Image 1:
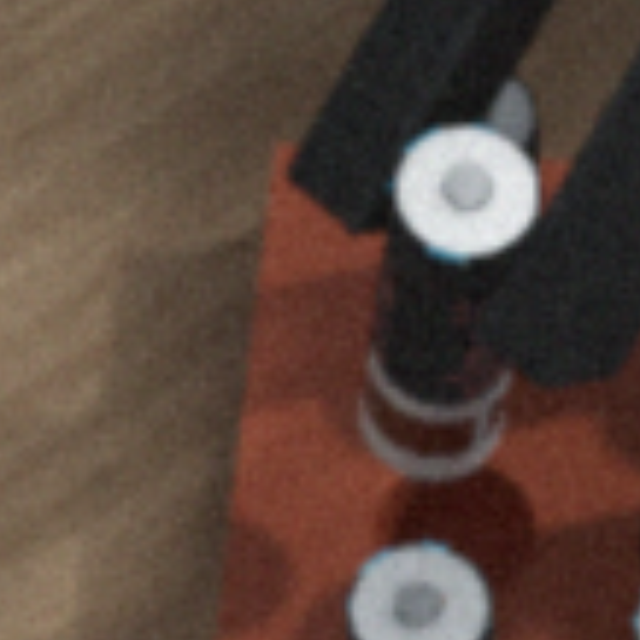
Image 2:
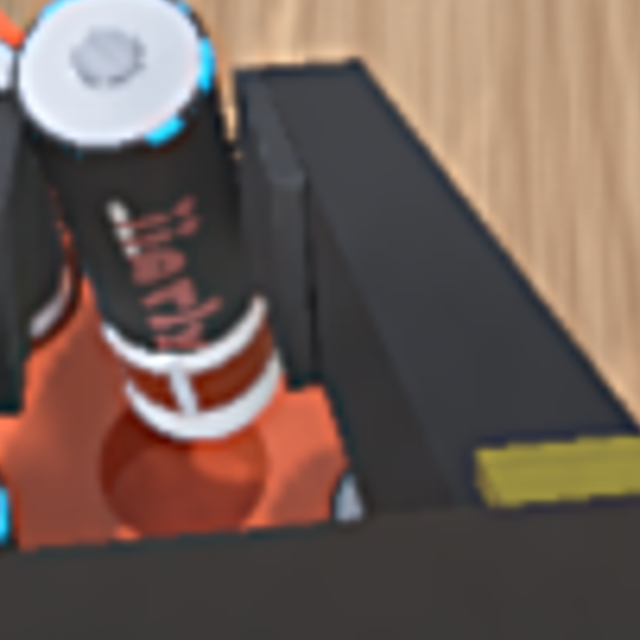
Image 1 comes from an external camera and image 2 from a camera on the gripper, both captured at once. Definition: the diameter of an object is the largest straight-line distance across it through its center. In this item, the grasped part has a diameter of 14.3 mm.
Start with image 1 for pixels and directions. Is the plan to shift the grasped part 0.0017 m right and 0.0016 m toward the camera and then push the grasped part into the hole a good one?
Not yet. Swing the grasped part's tail end 5 degrees left and 4 degrees away from the camera, pivoting on its leading end. Then make that move, and guide it straight in.
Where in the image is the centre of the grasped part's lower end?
(431, 416)
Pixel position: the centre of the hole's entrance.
(454, 531)
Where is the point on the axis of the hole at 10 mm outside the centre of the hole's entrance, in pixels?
(452, 485)
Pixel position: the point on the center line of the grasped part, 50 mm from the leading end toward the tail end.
(467, 190)
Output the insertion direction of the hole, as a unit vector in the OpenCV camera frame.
[0.00, 0.59, 0.81]
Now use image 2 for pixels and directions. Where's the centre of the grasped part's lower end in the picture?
(203, 364)
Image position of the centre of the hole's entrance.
(183, 465)
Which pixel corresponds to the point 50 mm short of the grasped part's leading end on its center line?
(109, 63)
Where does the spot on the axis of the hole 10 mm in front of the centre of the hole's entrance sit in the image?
(181, 422)
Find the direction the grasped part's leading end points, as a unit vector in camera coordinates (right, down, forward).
[0.12, 0.59, 0.80]
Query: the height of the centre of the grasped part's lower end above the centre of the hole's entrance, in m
0.0217 m
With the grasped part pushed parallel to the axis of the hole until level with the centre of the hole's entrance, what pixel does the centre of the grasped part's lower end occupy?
(206, 461)
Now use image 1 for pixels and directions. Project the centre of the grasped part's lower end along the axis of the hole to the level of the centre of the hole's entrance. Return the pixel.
(437, 519)
